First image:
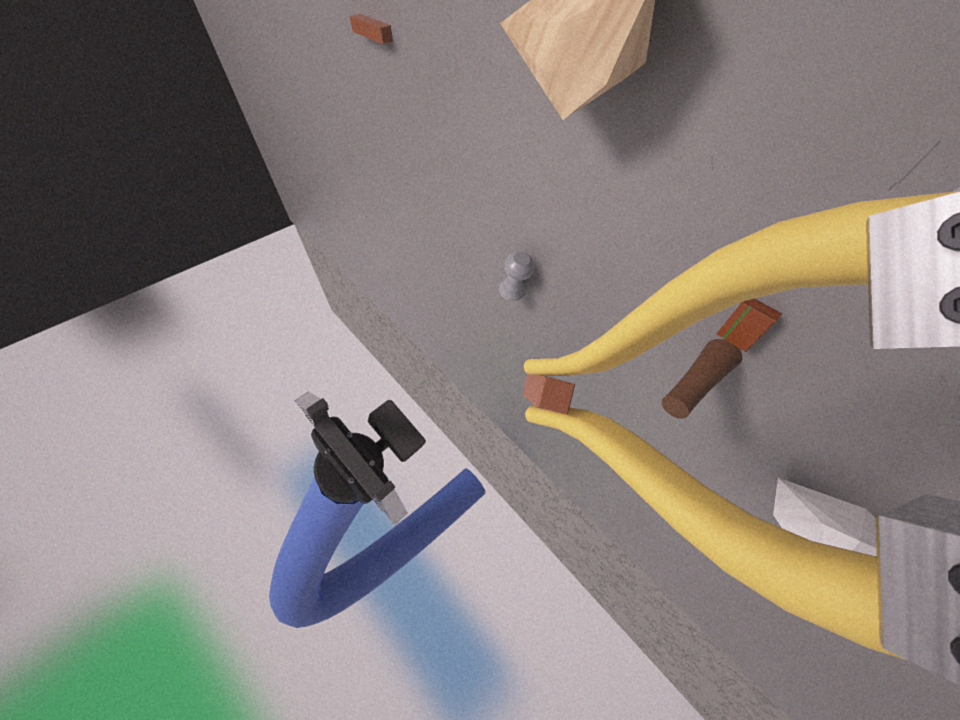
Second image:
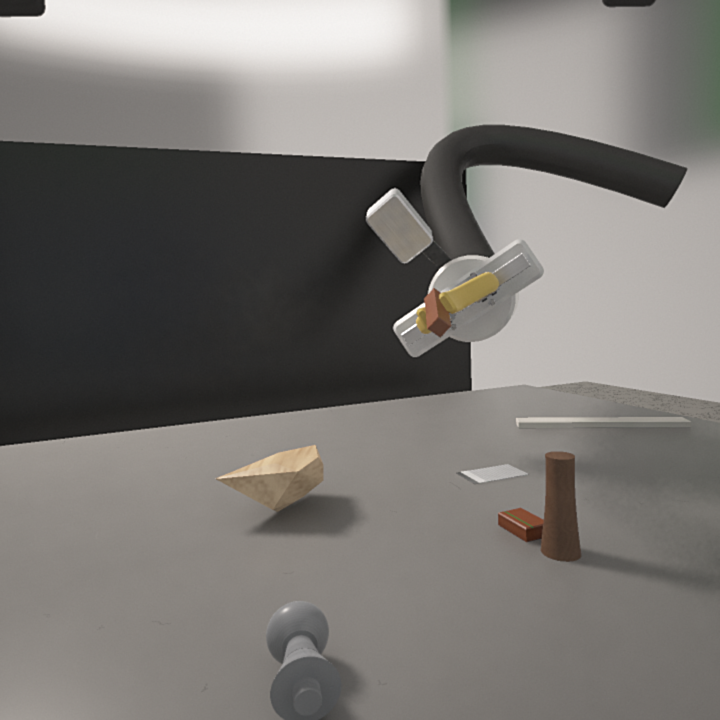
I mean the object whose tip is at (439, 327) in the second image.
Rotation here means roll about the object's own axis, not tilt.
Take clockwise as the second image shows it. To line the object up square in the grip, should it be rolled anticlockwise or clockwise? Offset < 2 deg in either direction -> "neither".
Clockwise
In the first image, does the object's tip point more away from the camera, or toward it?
Away
